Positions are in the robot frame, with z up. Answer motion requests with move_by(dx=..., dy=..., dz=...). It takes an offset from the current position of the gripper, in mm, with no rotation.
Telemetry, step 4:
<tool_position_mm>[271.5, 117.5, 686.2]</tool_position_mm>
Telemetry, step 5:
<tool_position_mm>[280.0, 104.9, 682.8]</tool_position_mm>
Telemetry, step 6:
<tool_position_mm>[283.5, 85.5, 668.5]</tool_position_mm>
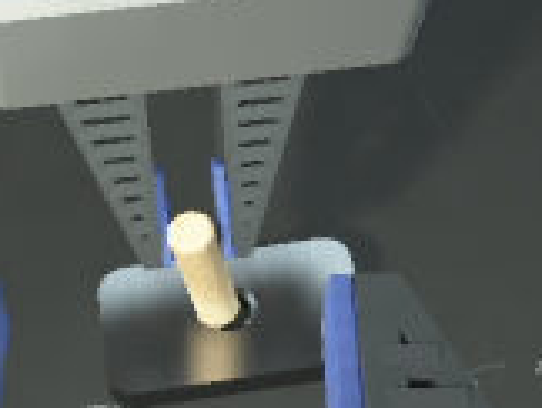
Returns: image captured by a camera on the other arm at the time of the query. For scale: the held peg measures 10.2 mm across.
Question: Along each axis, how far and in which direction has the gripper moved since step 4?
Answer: [12.0, -32.0, -17.7]
